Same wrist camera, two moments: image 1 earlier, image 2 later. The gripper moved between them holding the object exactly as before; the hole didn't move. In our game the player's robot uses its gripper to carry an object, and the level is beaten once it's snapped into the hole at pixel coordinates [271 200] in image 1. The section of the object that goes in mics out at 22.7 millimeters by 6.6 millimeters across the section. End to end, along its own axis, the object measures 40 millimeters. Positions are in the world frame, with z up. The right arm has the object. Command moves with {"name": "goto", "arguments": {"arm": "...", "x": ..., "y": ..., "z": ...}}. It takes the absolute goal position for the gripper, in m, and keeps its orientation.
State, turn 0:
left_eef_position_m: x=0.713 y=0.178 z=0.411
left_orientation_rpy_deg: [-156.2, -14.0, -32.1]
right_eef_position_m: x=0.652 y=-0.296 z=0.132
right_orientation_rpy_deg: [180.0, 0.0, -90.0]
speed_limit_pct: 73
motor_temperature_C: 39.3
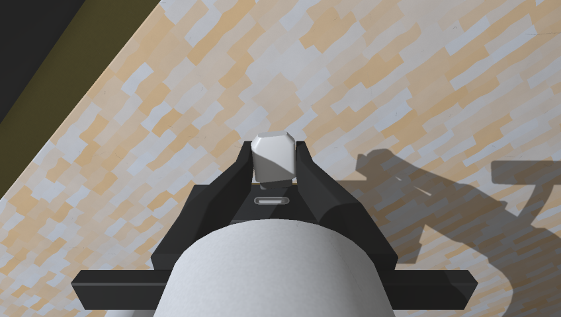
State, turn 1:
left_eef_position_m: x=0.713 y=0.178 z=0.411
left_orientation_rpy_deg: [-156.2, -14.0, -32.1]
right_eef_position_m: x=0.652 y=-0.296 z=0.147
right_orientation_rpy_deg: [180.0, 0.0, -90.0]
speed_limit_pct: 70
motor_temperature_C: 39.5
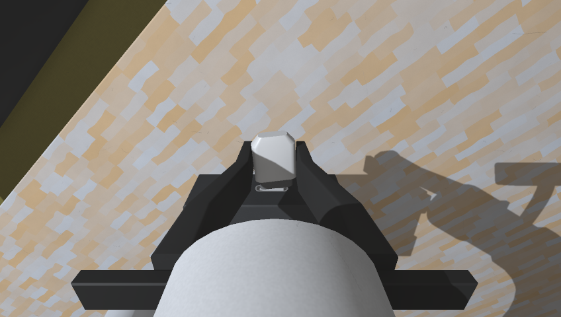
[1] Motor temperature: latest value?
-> 39.5 C
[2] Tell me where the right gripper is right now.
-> x=0.652 y=-0.296 z=0.147
